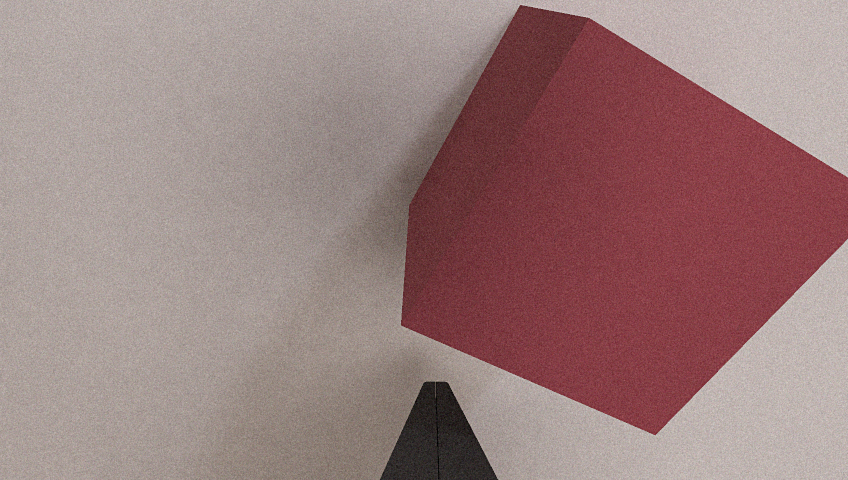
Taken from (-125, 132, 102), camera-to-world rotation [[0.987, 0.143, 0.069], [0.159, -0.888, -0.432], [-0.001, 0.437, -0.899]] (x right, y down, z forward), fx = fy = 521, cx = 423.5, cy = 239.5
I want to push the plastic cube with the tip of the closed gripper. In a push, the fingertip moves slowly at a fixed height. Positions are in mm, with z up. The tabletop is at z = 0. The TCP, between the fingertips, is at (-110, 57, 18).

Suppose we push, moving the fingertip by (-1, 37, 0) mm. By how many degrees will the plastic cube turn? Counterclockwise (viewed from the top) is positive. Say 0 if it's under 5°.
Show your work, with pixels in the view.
The push goes from (435, 394) to (462, 233).
In the view, it goes mostly up.
The center of mass is at (582, 203). Projected to the push's height, it's at (576, 195).
The push's line passes left of the center of mass.
Pushing up, left of the center of mass, turns it clockwise.
Answer: -20

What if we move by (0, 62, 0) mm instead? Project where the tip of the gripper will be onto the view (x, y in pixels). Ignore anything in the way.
(502, 93)
